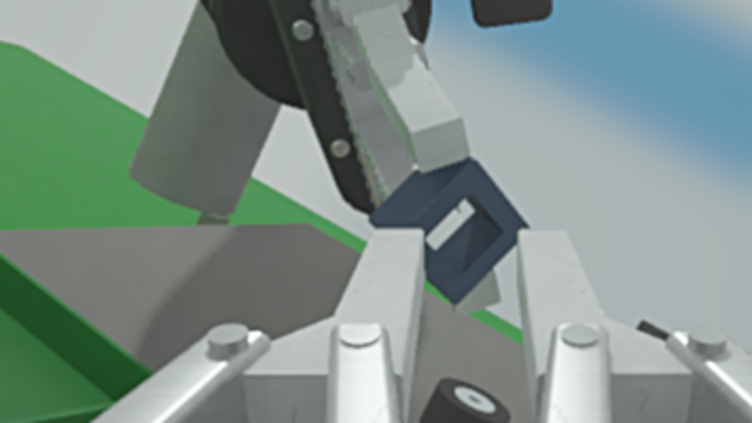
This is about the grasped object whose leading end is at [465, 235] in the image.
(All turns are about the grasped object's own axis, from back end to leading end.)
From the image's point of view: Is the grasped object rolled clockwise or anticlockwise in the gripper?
Anticlockwise

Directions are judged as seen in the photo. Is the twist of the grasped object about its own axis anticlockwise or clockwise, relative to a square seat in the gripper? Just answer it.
Anticlockwise

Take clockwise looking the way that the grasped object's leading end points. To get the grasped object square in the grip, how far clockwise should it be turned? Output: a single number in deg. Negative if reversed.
-23
